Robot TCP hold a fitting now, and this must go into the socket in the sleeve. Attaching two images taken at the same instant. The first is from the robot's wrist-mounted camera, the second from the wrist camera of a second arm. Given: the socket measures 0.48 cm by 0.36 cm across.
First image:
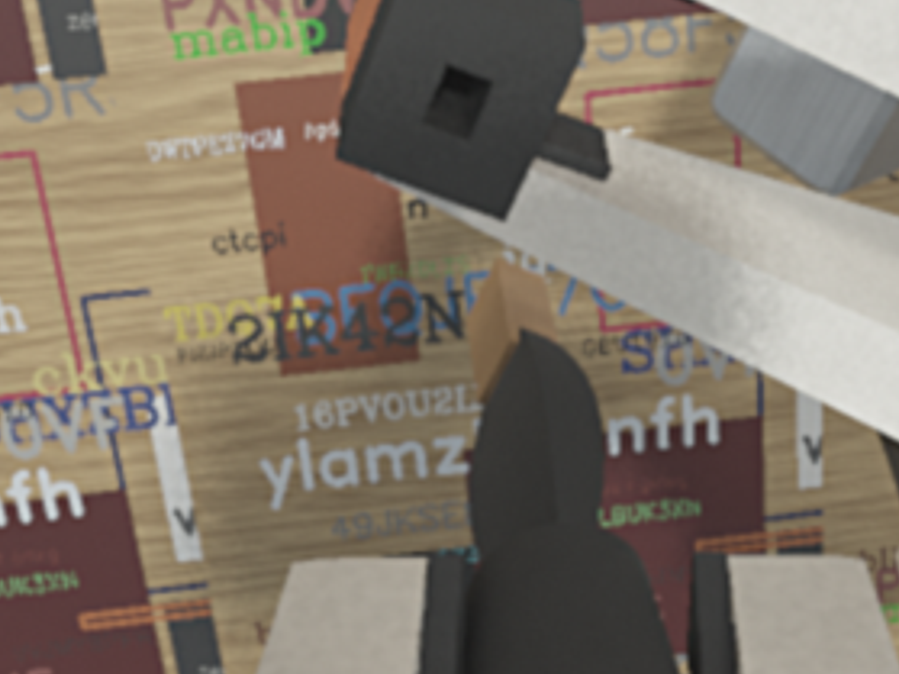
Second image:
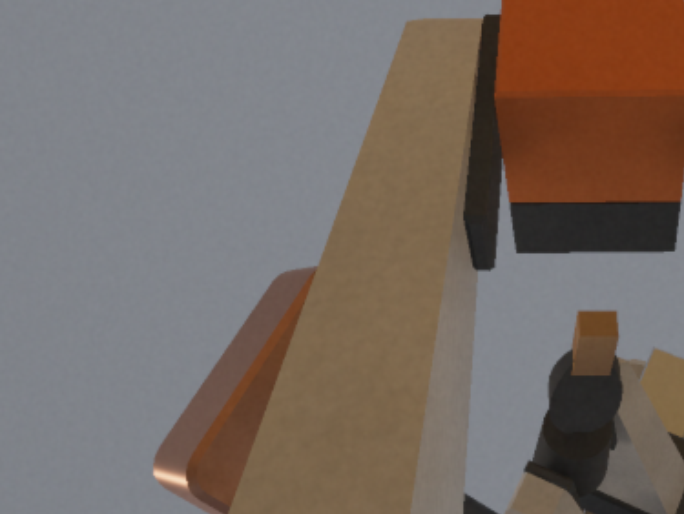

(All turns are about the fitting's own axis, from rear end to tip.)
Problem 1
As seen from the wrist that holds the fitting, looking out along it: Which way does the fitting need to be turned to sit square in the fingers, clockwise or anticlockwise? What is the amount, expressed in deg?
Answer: Anticlockwise, 26.9°
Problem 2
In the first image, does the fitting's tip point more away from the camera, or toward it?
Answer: Away
